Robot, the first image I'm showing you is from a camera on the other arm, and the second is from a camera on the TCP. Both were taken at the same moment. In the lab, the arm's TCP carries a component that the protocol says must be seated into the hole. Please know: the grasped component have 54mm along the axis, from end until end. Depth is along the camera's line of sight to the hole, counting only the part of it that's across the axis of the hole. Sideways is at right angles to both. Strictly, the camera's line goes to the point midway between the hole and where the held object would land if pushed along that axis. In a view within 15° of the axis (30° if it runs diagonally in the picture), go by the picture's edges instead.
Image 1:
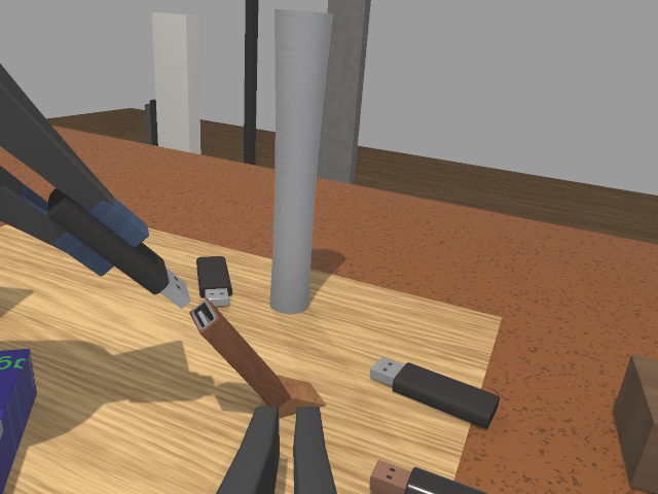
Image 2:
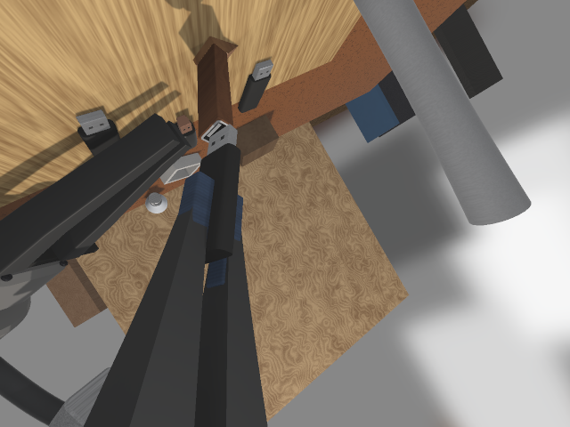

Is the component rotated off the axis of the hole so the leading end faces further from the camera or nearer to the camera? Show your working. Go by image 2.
Leading end at x=223, y=133
50 mm back along its center line: x=209, y=246
If it were straight, that would be at x=231, y=248
The difference has a component of 2.4 px nearer to the camera
At about 1.03 px/mm, that's 2.4 / 1.03 = 2.3 mm
Its tail end leans asin(2.3 / 50) = 3° that way, so its leading end points further from the camera
=> further
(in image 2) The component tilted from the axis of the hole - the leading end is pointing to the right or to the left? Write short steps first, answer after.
Leading end at x=223, y=133
50 mm back along its center line: x=209, y=246
If it were straight, that would be at x=231, y=248
The difference has a component of 22.0 px to the left
At about 3.18 px/mm, that's 22.0 / 3.18 = 6.9 mm
Its tail end leans asin(6.9 / 50) = 8° that way, so its leading end points to the right
=> right
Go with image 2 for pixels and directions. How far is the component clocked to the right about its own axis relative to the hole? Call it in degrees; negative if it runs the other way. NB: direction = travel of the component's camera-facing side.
8
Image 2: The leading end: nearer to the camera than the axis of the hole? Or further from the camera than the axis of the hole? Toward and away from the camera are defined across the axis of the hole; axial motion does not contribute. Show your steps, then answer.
Image 2: leading end at x=223, y=133, hole at x=215, y=132
Image 1: leading end at x=183, y=295, hole at x=203, y=314
Let g be the gap along the axis, d the offset away from image 2's camera, and s the offset to the right in image 2
s ≈ 3.2 mm
In image 2 it looks 0.3 mm out along the axis: 0.73 g + 0.69 d - 0.01 s = 0.3
In image 1 it looks 9.7 mm out along the axis: 0.85 g - 0.46 d + 0.26 s = 9.7
Solving: g = 6.8 mm, d = -6.7 mm
=> nearer
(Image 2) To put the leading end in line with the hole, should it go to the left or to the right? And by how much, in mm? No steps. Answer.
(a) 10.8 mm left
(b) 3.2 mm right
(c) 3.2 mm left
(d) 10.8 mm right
c
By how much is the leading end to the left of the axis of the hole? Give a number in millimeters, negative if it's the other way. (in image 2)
-3.2
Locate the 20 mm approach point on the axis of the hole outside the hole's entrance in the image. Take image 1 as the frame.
x=168, y=277
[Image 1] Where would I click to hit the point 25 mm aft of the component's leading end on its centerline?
x=130, y=255
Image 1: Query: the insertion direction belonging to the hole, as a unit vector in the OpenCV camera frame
[0.45, 0.69, 0.56]
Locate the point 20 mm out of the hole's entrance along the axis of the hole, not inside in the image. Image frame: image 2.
x=217, y=169
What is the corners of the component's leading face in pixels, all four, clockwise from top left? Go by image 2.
x=209, y=137, x=229, y=123, x=237, y=130, x=217, y=143
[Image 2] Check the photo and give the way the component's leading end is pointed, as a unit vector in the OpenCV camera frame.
[-0.03, -0.87, 0.49]
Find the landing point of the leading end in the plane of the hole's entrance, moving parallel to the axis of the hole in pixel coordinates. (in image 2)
x=222, y=121
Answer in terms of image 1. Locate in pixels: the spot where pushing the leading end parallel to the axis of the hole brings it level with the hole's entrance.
x=195, y=307
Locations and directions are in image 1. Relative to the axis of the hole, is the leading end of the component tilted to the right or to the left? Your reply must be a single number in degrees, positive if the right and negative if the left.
8
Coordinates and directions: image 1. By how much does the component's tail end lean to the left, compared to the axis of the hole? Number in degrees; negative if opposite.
8
